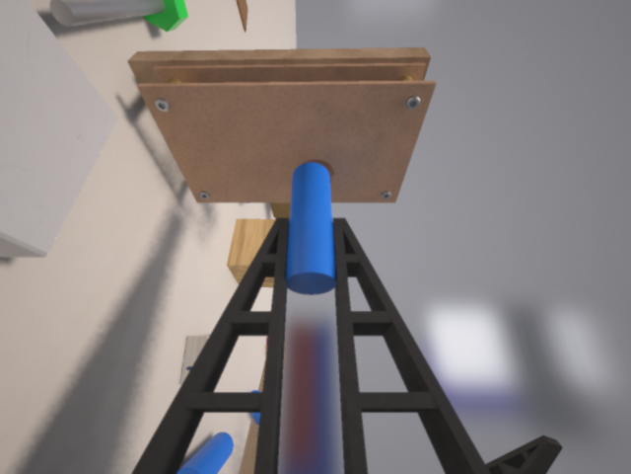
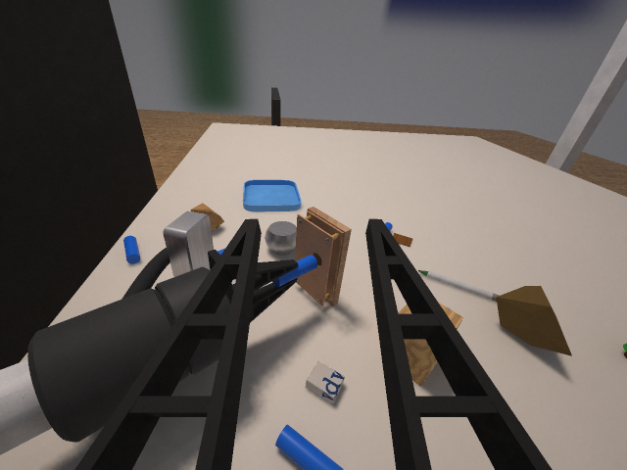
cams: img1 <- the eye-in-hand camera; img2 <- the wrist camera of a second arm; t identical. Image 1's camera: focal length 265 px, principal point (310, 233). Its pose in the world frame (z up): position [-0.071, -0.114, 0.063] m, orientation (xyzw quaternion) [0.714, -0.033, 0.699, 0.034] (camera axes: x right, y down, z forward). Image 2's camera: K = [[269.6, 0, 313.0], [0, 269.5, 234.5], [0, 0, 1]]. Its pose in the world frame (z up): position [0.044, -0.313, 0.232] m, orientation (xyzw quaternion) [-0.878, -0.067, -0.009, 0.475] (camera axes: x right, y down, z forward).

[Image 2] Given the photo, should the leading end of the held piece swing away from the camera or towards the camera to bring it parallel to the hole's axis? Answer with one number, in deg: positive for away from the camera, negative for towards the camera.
-1

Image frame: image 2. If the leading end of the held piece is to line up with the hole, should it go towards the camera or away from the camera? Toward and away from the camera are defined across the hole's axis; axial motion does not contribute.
towards

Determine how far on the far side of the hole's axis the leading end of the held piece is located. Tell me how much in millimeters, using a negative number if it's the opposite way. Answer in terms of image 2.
+2.4

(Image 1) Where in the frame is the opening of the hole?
(315, 174)

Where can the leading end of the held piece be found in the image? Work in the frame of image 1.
(310, 177)

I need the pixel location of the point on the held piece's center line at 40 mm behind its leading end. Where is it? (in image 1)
(310, 267)

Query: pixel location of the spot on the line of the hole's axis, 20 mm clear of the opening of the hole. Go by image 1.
(315, 211)

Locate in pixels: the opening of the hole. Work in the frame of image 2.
(316, 259)

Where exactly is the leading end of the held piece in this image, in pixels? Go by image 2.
(312, 261)

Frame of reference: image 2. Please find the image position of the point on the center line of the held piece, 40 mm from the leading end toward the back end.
(280, 277)

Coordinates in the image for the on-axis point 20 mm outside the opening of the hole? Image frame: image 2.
(301, 267)

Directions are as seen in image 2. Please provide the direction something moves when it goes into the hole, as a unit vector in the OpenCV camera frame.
[0.75, -0.31, 0.58]

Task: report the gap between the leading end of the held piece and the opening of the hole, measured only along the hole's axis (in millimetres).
3.8 mm

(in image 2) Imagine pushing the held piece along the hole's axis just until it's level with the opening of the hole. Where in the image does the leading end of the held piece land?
(315, 260)

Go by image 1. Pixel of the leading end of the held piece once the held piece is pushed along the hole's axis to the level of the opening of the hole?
(311, 171)

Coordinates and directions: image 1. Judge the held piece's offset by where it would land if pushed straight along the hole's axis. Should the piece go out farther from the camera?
Yes

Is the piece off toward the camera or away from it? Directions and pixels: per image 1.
toward
